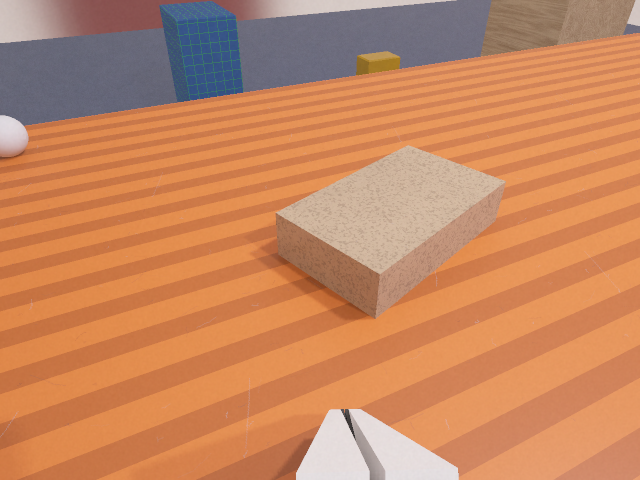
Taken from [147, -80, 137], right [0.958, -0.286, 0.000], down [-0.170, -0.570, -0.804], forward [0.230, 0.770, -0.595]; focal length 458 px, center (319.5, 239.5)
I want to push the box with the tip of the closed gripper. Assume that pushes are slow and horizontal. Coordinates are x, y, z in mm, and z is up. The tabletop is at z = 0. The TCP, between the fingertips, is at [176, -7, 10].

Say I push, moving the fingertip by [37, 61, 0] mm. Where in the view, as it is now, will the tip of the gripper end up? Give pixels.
[380, 273]

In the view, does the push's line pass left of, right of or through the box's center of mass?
Through it

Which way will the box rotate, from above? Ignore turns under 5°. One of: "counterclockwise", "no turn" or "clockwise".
no turn
